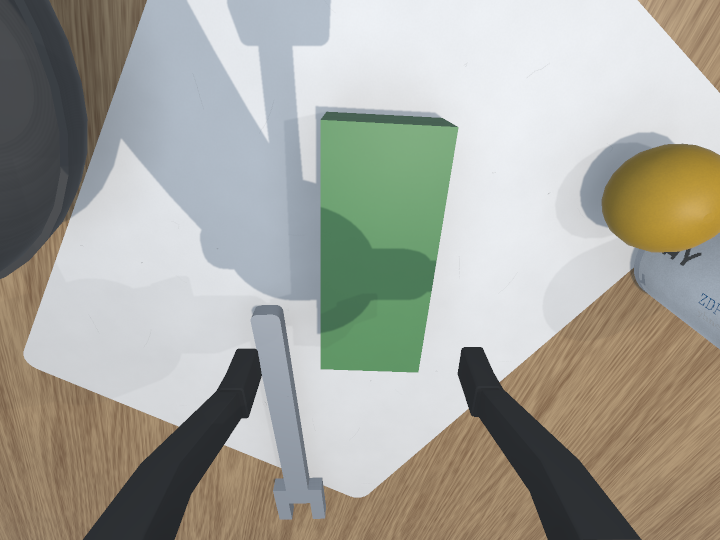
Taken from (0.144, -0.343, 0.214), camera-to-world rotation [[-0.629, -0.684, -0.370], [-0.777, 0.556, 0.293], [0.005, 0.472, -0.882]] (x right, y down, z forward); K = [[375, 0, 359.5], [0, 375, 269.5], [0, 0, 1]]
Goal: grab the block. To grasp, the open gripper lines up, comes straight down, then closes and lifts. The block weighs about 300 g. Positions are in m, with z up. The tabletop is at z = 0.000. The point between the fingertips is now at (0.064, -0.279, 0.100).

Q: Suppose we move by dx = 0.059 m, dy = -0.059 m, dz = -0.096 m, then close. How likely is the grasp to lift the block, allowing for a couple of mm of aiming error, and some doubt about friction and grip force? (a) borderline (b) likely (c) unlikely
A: a
